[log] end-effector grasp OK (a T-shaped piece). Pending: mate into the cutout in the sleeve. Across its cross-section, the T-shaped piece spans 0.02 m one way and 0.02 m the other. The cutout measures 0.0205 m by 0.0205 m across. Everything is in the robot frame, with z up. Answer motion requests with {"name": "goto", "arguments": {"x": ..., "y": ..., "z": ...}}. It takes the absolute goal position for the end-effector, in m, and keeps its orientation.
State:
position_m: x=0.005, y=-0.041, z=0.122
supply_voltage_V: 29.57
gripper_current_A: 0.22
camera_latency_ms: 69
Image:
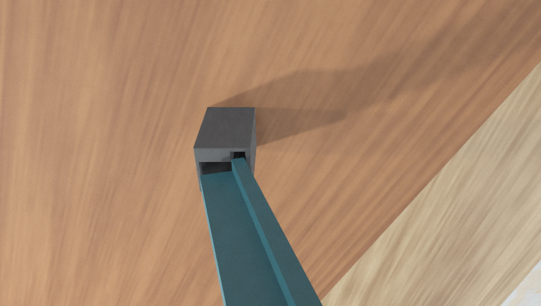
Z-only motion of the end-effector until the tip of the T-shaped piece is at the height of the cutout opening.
{"name": "goto", "arguments": {"x": 0.005, "y": -0.041, "z": 0.118}}
